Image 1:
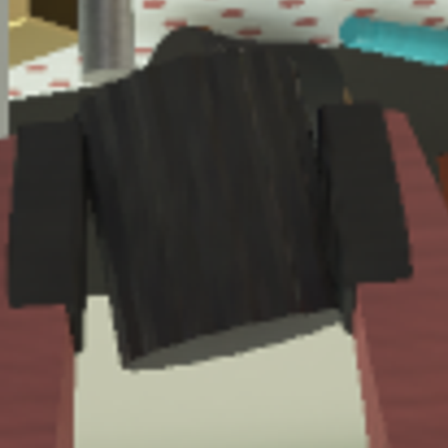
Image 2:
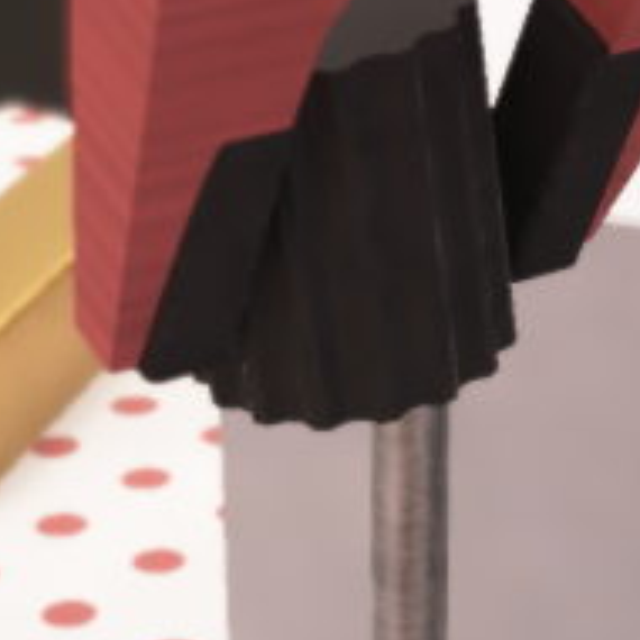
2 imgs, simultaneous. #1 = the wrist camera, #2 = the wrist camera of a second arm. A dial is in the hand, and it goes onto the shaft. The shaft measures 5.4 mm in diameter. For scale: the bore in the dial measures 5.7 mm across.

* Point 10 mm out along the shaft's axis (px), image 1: [111, 181]
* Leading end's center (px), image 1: [186, 92]
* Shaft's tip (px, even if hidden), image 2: [410, 341]
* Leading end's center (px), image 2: [354, 344]
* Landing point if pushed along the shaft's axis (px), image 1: [184, 60]
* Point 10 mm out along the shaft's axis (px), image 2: [411, 199]
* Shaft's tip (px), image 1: [108, 78]
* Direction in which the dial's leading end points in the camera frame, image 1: [-0.22, -0.90, 0.38]
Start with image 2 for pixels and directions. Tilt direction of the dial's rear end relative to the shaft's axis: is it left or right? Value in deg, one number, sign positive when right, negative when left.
-7
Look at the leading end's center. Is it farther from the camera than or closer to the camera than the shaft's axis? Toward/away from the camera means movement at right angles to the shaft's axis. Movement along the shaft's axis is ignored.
Closer
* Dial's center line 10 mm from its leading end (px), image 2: [332, 201]
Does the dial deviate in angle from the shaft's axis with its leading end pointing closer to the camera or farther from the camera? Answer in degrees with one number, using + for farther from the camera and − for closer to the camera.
+5
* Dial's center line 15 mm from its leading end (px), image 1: [221, 252]
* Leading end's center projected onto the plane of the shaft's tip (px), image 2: [354, 389]
